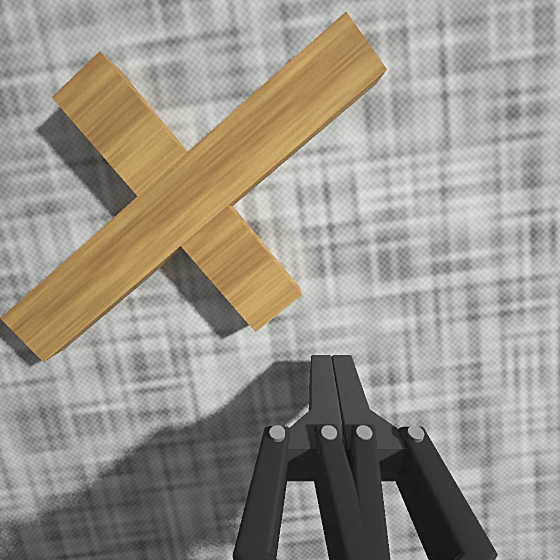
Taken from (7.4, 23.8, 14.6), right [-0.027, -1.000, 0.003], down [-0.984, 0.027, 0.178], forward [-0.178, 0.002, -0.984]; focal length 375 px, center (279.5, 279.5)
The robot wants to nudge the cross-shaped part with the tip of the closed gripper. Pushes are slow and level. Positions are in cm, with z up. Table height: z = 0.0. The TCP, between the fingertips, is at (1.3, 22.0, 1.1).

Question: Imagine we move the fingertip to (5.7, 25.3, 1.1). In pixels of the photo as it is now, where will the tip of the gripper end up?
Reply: (237, 260)

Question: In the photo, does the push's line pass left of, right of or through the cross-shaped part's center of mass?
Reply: Through it

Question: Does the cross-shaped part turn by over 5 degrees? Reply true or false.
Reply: false
